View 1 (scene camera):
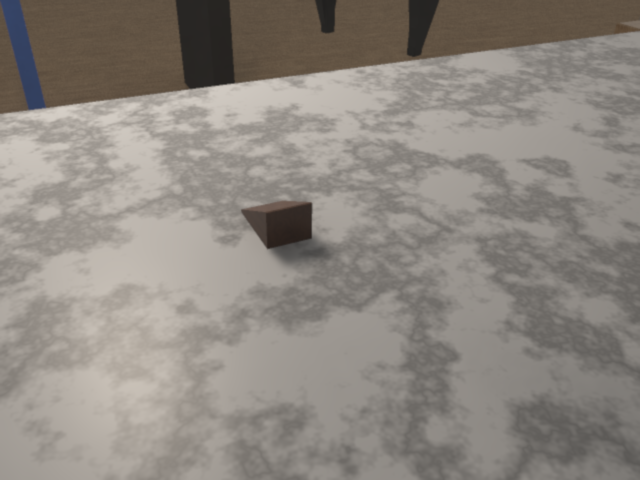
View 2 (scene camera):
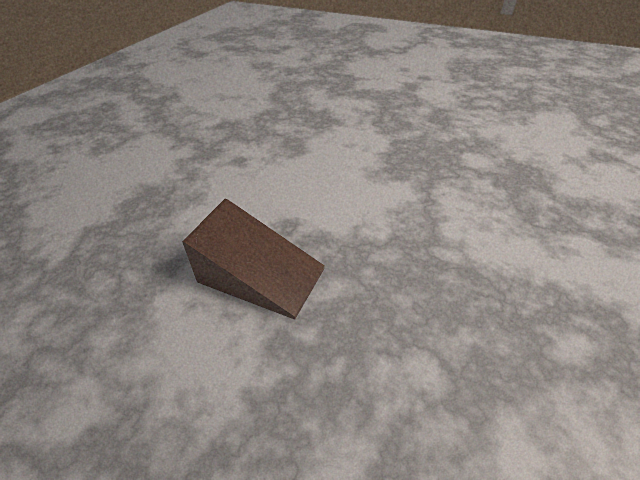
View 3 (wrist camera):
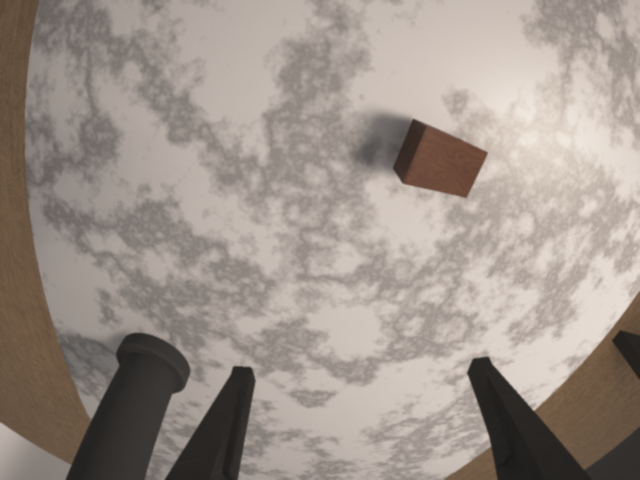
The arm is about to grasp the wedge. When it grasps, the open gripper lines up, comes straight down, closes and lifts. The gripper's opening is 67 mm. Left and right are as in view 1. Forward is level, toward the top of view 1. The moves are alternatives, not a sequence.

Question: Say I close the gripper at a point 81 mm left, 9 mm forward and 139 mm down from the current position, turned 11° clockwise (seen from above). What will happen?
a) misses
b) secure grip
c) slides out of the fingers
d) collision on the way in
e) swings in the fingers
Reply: c

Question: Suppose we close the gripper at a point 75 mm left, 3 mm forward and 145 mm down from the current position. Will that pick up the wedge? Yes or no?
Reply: No
